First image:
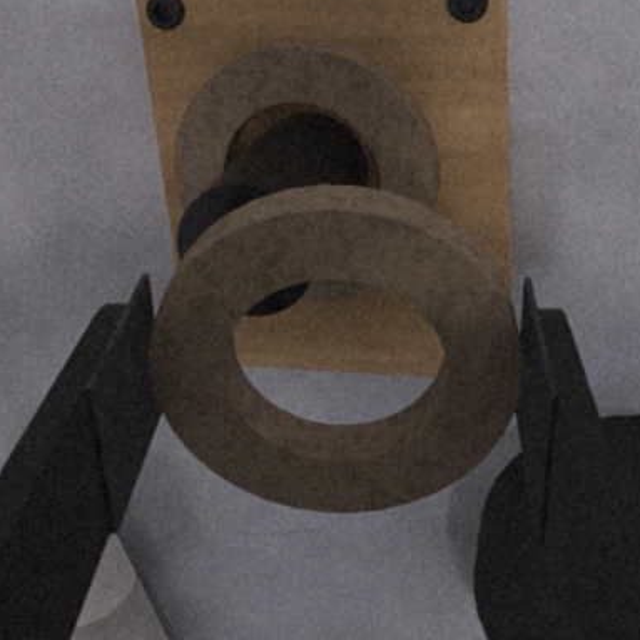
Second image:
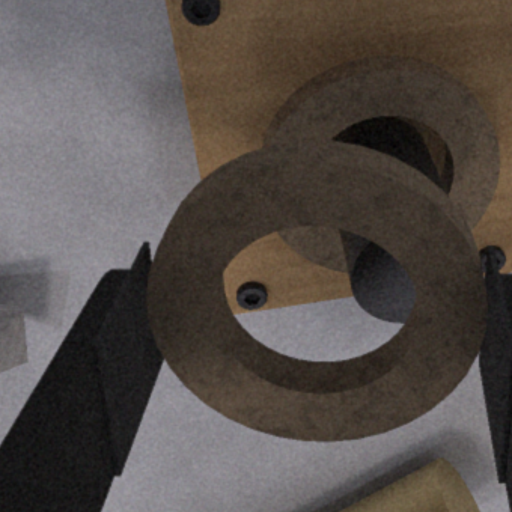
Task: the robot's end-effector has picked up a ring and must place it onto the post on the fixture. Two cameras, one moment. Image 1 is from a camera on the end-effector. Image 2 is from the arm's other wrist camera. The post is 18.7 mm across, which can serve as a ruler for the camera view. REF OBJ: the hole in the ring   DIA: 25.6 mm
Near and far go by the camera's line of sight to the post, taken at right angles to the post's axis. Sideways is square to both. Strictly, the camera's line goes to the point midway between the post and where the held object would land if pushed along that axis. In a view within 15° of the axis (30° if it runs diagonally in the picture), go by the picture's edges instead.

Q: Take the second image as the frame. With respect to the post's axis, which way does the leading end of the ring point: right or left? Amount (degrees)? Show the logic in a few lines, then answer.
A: Leading end at (320, 285)
10 mm back along its center line: (314, 334)
If it were straight, that would be at (328, 339)
The difference has a component of 12.6 px left
At about 8.33 px/mm, that's 12.6 / 8.33 = 1.5 mm
Its back end leans asin(1.5 / 10) = 9° that way, so its leading end points right
So: Right, 9°

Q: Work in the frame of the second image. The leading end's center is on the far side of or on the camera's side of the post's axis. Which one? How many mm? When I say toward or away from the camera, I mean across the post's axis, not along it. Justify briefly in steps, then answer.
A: The second image: leading end at (320, 285), post at (413, 275)
The first image: leading end at (339, 341), post at (244, 252)
Let g be the gap along the axis, d the offset away from the second image's camera, and s the offset to the right in the second image
s ≈ -12.9 mm
In the second image it looks -2.4 mm out along the axis: 0.67 g + 0.74 d + 0.06 s = -2.4
In the first image it looks 1.5 mm out along the axis: 0.54 g - 0.57 d + 0.62 s = 1.5
Solving: g = 7.8 mm, d = -9.3 mm
So: Camera's side, 9.3 mm

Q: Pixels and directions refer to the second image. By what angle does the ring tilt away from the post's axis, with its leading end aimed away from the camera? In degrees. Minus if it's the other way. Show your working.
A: Leading end at (320, 285)
10 mm back along its center line: (314, 334)
If it were straight, that would be at (328, 339)
The difference has a component of 7.3 px towards the camera
At about 6.14 px/mm, that's 7.3 / 6.14 = 1.2 mm
Its back end leans asin(1.2 / 10) = 7° that way, so its leading end points away from the camera
So: 7

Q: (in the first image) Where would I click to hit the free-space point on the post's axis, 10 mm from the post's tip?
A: (215, 289)

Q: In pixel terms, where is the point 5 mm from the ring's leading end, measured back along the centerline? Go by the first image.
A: (336, 368)

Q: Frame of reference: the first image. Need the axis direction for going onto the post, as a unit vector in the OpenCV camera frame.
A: [0.19, -0.31, 0.93]

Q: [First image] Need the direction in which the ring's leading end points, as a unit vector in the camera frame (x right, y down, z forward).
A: [0.02, -0.40, 0.91]

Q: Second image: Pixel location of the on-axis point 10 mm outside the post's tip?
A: (428, 322)

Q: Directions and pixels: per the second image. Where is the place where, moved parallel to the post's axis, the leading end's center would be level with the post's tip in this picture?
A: (314, 248)

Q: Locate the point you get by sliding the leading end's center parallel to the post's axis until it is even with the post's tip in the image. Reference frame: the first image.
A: (353, 309)

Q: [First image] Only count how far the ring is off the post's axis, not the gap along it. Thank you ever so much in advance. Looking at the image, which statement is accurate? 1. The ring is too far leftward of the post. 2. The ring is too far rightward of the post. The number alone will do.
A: 2

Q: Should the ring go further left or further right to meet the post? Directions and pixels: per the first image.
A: left
